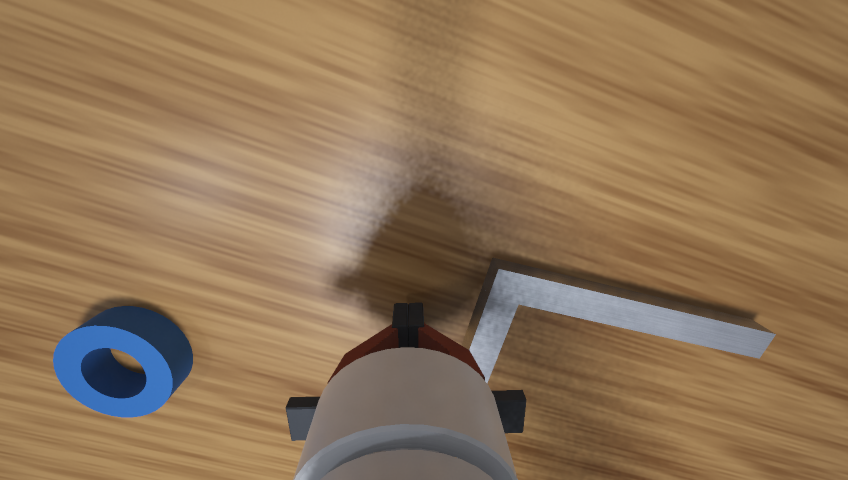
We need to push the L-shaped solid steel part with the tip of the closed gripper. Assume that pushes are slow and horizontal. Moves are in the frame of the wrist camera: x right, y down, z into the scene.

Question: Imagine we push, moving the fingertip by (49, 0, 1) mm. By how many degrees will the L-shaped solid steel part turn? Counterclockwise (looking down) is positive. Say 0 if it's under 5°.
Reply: 0

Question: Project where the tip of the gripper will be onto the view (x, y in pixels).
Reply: (499, 322)

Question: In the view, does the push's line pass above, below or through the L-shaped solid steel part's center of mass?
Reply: Through it

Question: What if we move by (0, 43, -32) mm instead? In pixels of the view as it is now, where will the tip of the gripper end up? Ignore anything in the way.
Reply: (406, 436)
